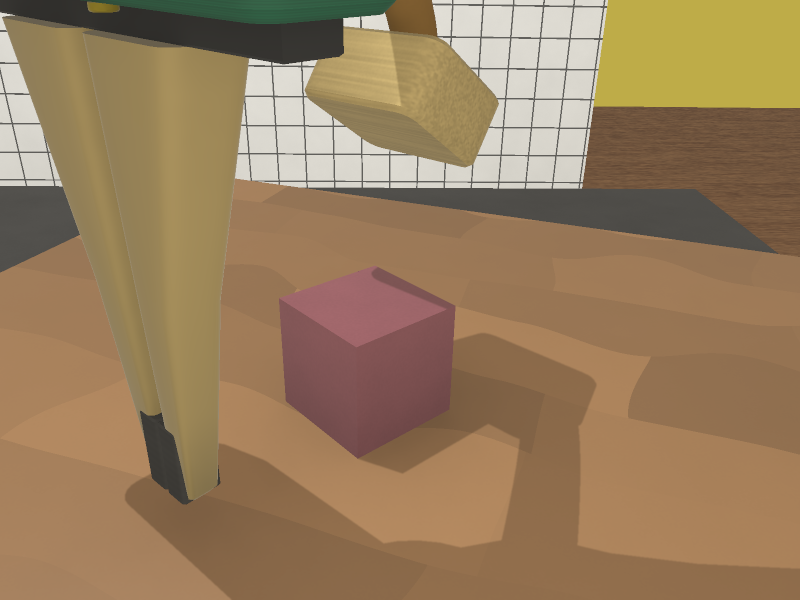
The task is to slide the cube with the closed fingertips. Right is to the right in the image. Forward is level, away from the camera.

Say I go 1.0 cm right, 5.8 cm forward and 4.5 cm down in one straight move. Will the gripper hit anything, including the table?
Yes
